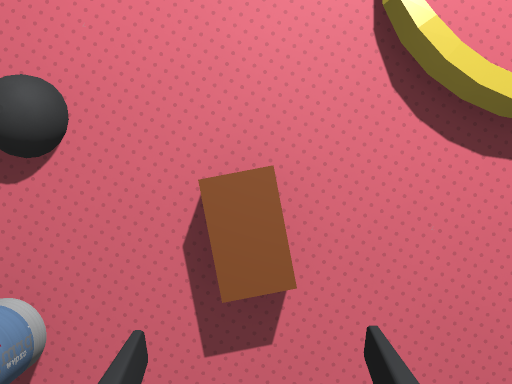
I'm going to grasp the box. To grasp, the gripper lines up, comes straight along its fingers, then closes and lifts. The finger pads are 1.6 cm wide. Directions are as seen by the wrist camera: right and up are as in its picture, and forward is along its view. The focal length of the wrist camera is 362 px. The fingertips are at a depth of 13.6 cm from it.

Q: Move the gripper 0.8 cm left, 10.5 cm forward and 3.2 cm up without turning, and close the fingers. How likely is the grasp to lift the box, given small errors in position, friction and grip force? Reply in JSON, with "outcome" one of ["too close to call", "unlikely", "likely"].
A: {"outcome": "likely"}

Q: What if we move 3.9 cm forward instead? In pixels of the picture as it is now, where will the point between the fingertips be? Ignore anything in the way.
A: (255, 308)

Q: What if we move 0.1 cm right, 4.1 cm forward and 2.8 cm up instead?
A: (258, 251)
